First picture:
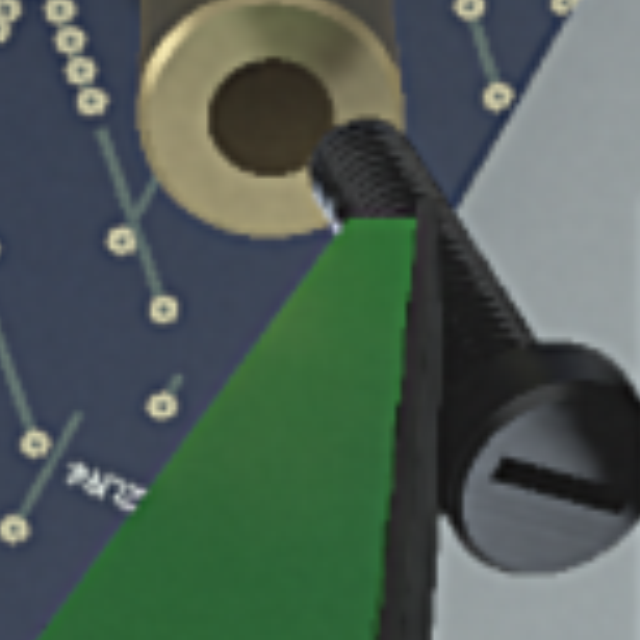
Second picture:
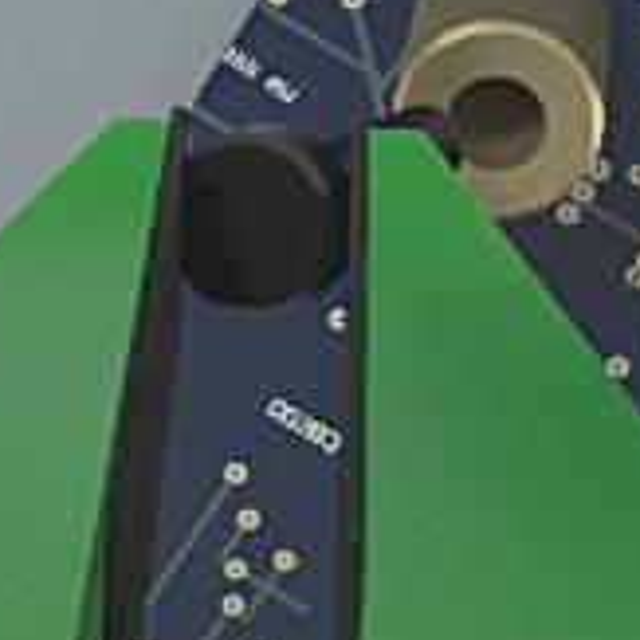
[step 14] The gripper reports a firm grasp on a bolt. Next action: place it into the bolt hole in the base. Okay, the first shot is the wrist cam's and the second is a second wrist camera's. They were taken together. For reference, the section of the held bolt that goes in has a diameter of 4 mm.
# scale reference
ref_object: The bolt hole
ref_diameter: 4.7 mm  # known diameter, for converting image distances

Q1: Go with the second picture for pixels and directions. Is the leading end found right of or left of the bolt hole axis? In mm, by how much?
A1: Left, 3.0 mm

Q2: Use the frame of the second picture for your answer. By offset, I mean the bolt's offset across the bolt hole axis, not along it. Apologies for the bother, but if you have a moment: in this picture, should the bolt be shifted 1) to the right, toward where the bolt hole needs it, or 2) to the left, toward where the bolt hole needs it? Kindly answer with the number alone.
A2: 1

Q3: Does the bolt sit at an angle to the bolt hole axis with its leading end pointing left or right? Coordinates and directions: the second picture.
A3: Right

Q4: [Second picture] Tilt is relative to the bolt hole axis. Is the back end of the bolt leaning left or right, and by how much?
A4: Left, 17°

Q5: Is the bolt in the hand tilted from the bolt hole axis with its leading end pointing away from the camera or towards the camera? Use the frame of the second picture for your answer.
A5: Away

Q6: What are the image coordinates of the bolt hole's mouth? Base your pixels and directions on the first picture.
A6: [271, 118]

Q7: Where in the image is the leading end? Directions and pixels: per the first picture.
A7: [358, 162]

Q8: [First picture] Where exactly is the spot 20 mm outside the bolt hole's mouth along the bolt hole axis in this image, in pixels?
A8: [280, 334]

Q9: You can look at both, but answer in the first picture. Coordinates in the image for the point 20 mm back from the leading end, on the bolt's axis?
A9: [547, 463]

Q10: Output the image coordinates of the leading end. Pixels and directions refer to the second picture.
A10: [425, 146]

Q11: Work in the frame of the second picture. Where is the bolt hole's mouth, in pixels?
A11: [496, 123]

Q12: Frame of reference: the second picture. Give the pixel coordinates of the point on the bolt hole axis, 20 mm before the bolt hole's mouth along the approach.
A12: [471, 289]

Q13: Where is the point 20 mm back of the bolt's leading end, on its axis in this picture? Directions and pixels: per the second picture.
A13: [260, 220]

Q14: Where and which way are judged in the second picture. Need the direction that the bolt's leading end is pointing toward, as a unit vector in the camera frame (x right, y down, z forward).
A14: [0.36, -0.11, 0.93]

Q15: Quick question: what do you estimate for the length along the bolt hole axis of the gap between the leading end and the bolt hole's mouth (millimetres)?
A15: 4.1 mm

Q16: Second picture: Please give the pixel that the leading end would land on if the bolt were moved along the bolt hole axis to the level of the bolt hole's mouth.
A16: [431, 114]

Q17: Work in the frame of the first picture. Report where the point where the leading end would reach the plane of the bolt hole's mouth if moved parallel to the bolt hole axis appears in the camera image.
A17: [354, 120]

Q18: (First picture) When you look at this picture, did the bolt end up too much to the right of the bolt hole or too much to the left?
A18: right

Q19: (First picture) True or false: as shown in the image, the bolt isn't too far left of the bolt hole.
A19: True
